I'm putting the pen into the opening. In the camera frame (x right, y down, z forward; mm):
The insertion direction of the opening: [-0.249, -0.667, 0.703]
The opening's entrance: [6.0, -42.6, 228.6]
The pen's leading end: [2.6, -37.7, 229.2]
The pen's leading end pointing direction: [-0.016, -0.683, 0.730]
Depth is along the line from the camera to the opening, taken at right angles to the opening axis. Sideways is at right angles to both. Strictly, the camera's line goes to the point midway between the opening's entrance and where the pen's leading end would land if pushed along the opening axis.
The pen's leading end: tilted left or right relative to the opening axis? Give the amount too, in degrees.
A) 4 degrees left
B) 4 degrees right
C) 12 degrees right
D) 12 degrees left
C
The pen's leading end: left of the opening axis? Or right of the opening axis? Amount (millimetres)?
Left, 5.2 mm
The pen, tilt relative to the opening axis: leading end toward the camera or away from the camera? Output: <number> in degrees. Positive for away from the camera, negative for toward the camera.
6
